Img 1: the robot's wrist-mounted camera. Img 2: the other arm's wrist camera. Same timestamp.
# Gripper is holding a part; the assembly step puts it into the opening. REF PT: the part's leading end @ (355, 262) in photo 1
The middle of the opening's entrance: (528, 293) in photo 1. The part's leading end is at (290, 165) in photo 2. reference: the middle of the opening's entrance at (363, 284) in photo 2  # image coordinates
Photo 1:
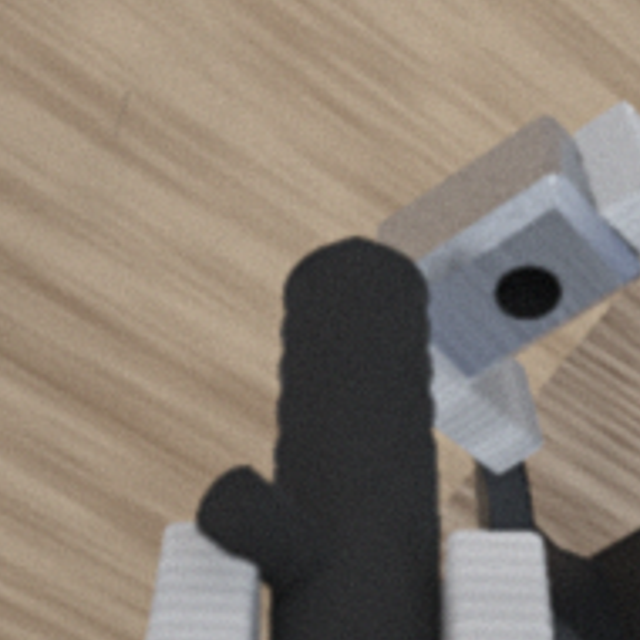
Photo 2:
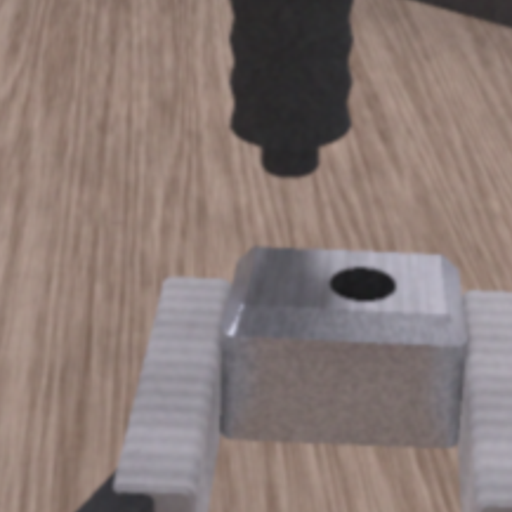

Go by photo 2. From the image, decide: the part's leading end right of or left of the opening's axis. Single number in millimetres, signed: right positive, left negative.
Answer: -9.8
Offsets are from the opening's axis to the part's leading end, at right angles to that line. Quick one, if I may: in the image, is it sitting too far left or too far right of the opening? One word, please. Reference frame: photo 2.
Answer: left
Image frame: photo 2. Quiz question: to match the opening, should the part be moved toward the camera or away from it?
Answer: Toward it
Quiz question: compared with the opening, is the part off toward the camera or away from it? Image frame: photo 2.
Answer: Away from it
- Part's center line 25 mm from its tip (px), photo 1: (355, 419)
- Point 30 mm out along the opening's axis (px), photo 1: (548, 467)
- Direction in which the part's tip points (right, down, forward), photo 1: [-0.02, -0.54, 0.84]
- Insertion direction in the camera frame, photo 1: [-0.01, -0.49, 0.87]
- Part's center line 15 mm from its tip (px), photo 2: (291, 61)
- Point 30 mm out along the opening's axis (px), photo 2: (376, 45)
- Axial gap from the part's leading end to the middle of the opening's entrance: 6.0 mm
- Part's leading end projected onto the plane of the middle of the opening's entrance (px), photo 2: (288, 206)
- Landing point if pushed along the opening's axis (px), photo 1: (356, 232)
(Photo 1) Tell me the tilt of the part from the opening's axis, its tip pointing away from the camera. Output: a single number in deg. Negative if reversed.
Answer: -3.3
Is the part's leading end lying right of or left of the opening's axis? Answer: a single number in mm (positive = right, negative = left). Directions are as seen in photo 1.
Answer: -19.6
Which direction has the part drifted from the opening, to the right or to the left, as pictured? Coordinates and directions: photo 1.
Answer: It has drifted to the left.
